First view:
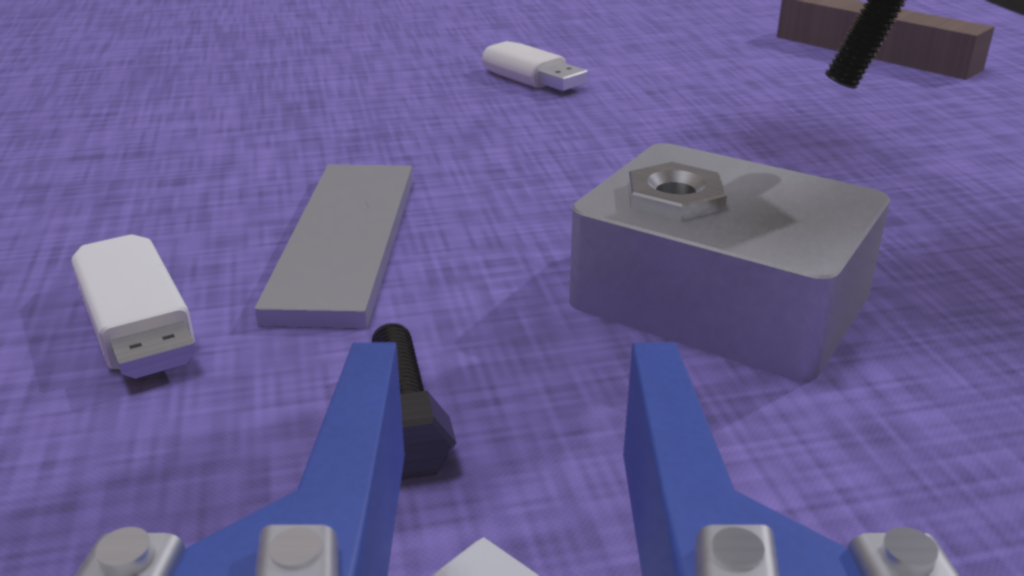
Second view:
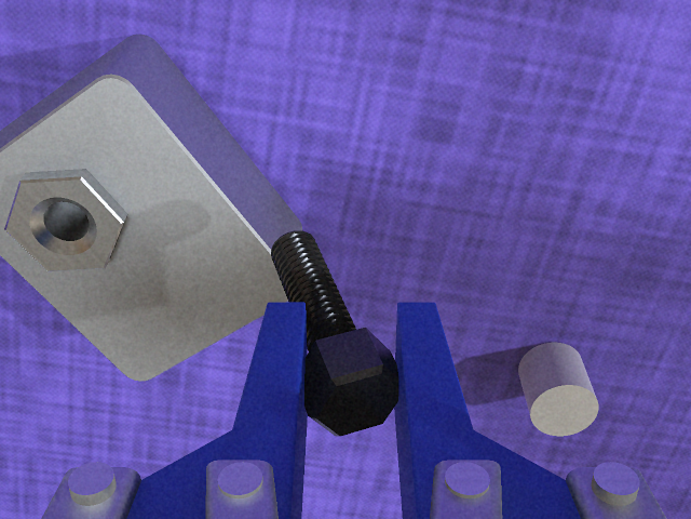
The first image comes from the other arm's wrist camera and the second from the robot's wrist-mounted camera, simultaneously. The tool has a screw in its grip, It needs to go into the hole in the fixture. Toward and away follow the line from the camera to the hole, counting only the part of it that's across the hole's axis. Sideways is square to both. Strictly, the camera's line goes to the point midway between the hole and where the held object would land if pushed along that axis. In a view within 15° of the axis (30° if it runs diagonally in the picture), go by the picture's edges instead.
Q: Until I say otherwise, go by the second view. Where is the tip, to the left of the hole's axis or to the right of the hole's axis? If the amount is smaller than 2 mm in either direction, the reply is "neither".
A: right
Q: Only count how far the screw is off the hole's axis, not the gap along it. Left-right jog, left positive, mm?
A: 37.9 mm
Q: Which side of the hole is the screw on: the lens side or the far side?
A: the lens side
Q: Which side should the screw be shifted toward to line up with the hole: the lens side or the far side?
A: the far side
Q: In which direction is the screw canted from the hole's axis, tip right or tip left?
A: left
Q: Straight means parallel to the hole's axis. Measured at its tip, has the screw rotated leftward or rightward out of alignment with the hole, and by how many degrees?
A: Leftward, 20°
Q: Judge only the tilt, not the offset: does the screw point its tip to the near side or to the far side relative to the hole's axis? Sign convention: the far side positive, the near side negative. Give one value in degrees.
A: -2
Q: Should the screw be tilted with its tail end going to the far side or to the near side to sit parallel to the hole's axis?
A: near side
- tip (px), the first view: (840, 81)
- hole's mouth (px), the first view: (676, 181)
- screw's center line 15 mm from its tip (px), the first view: (877, 16)
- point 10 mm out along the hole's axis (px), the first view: (680, 136)
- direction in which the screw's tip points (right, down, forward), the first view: [-0.34, 0.79, 0.50]
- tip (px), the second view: (293, 248)
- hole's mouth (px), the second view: (63, 226)
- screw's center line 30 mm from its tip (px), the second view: (350, 382)
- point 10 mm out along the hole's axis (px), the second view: (46, 255)
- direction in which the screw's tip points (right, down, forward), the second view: [-0.31, -0.63, 0.71]
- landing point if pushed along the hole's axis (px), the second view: (297, 206)
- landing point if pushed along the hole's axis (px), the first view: (829, 143)
